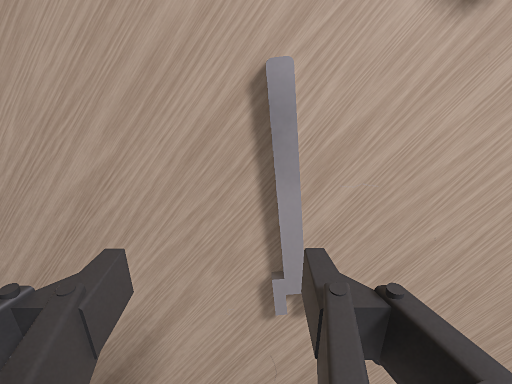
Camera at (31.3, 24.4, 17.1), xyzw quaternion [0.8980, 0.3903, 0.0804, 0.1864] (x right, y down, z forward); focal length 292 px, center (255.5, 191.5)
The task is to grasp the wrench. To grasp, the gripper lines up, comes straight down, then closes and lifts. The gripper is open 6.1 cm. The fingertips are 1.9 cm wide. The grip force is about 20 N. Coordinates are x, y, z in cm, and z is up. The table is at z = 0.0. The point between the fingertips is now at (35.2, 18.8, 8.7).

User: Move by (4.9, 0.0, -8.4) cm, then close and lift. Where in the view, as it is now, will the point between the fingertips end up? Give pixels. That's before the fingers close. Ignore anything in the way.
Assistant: (285, 233)

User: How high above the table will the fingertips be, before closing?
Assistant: 0.3 cm

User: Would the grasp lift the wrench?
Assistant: Yes.

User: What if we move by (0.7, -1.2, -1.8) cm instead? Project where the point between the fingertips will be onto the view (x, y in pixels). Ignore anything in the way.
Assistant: (212, 270)

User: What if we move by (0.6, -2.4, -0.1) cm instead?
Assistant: (184, 314)

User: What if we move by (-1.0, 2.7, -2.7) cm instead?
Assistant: (253, 176)

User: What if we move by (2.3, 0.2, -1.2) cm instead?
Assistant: (264, 282)

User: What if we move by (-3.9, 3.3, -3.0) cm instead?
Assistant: (212, 109)

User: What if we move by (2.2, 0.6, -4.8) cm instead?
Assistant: (265, 230)
